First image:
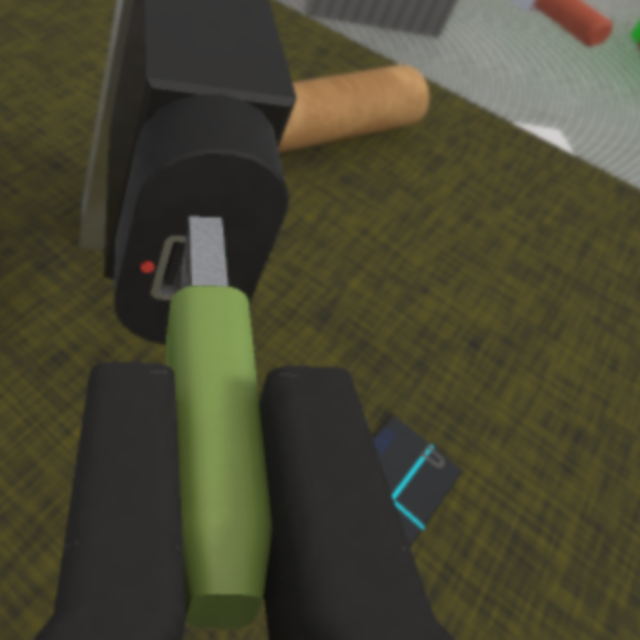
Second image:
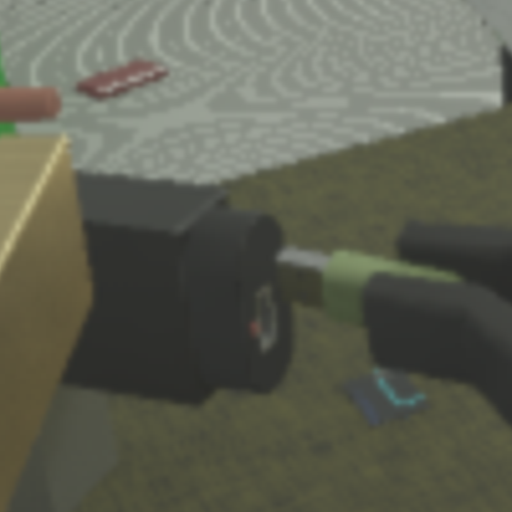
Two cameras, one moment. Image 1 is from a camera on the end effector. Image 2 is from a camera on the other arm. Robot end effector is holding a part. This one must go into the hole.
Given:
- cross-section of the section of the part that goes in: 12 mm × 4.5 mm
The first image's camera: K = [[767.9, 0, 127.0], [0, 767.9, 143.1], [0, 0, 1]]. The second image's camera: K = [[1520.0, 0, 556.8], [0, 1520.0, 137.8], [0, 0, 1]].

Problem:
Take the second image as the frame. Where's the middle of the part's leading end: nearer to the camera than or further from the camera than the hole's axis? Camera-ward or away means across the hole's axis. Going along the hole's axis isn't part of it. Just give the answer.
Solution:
Nearer
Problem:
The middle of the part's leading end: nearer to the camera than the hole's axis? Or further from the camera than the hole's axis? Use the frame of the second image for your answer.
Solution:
Nearer
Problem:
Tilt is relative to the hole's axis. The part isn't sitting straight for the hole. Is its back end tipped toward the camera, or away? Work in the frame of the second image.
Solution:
Away
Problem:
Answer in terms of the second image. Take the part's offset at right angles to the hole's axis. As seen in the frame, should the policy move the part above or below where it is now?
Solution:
Below
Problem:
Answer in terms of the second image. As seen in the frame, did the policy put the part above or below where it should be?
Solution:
Above
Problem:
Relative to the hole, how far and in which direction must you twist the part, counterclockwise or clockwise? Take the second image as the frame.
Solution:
Twist it 8° clockwise.
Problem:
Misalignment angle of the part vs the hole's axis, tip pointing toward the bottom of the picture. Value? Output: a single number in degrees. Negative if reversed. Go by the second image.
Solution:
-4
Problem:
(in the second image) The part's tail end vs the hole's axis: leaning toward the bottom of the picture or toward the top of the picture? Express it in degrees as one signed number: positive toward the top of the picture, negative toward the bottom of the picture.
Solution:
-4
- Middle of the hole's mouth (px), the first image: (180, 269)
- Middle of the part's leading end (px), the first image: (201, 244)
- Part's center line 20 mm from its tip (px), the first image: (208, 375)
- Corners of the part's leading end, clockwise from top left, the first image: (188, 215), (222, 216), (212, 271), (181, 270)
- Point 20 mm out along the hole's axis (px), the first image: (187, 383)
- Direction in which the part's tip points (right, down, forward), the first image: [0.02, -0.69, 0.72]
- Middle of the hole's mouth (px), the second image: (265, 318)
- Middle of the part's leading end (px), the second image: (282, 274)
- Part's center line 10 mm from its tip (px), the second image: (324, 283)
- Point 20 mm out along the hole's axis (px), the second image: (346, 329)
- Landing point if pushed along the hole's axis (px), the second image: (259, 271)
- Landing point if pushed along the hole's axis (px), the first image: (198, 215)
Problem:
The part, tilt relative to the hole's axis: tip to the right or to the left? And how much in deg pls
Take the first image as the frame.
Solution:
1° right
